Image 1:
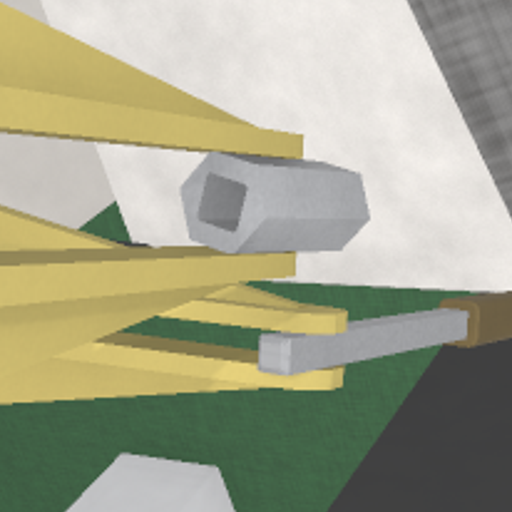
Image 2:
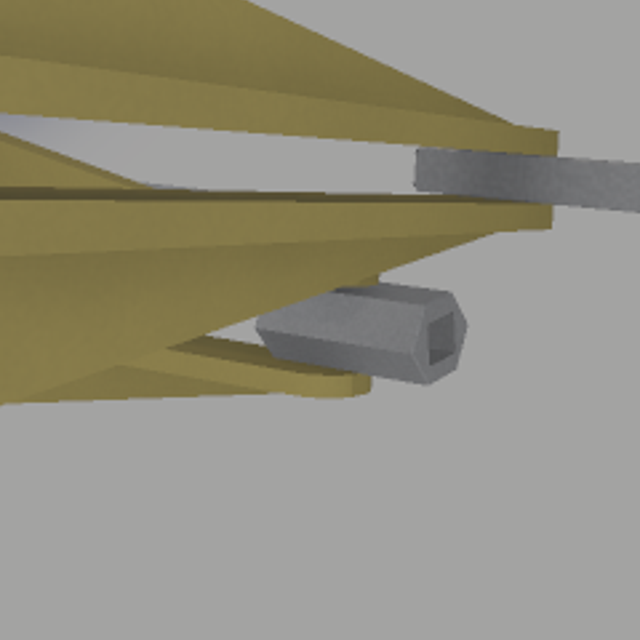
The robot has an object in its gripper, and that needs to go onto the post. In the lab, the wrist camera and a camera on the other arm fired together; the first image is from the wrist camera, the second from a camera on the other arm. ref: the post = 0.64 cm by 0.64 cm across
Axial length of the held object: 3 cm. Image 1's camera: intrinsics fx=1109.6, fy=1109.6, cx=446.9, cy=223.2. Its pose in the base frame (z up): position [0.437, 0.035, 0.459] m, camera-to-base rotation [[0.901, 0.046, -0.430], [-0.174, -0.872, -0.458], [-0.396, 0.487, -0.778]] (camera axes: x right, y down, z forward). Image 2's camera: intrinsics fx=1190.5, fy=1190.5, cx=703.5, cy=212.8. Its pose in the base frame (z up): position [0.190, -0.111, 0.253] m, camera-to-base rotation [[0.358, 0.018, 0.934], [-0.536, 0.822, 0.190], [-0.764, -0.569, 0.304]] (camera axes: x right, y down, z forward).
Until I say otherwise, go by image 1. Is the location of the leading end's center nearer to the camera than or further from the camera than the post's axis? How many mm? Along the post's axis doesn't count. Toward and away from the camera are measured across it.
Nearer, 15.7 mm

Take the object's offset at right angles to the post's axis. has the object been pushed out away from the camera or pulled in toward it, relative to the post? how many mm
pulled in toward the camera, 15.7 mm

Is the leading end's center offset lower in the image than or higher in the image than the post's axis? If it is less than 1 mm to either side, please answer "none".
Higher

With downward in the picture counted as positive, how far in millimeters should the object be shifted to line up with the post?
+23.6 mm

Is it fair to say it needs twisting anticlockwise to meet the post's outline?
Yes
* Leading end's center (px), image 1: (332, 205)
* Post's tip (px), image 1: (270, 355)
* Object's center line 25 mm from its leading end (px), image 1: (242, 203)
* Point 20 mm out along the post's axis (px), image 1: (193, 369)
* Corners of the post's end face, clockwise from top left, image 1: (258, 338), (284, 342), (282, 373), (256, 369)
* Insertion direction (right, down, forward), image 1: [0.43, 0.01, 0.90]
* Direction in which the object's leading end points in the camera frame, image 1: [0.41, 0.00, 0.91]
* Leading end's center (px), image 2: (441, 338)
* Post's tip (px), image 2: (423, 168)
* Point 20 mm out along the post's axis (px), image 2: (308, 158)
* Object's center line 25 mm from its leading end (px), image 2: (311, 317)
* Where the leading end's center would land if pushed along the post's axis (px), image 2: (456, 340)
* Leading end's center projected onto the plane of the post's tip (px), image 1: (341, 206)
